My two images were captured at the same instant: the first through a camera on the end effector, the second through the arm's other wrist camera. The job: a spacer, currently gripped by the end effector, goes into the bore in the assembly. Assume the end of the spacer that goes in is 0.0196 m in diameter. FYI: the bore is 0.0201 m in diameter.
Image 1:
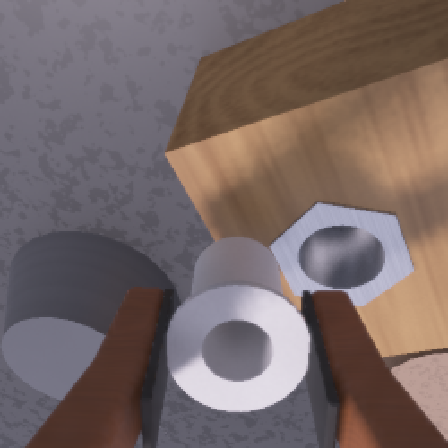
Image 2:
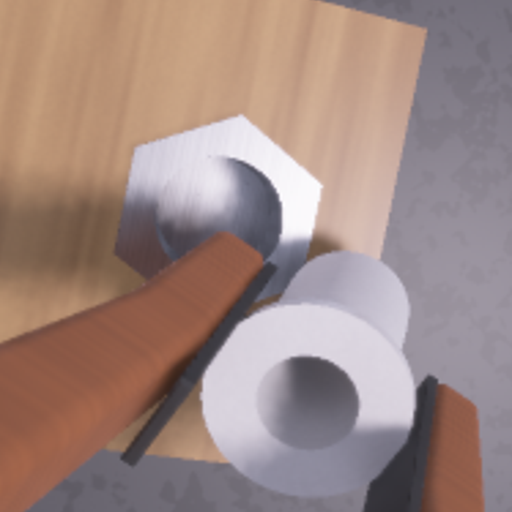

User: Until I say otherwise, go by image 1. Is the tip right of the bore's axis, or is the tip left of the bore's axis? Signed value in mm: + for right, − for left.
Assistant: -24
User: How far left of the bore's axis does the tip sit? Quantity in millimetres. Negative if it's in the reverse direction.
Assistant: 24
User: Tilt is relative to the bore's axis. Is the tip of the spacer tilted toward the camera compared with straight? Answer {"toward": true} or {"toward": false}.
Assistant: {"toward": false}
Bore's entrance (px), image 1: (341, 258)
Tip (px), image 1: (236, 276)
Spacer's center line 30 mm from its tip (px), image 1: (237, 341)
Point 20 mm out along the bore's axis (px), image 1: (339, 321)
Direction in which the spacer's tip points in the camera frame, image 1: [0.05, -0.42, 0.91]
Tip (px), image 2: (347, 310)
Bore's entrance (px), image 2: (220, 218)
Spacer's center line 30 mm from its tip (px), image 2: (312, 391)
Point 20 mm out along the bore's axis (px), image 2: (227, 226)
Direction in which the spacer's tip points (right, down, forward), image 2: [0.01, -0.26, 0.97]
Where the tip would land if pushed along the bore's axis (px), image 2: (336, 301)
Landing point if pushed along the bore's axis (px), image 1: (242, 247)
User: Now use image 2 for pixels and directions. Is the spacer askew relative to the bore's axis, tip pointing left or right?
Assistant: Right
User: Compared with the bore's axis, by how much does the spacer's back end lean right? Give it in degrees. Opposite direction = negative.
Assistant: -18
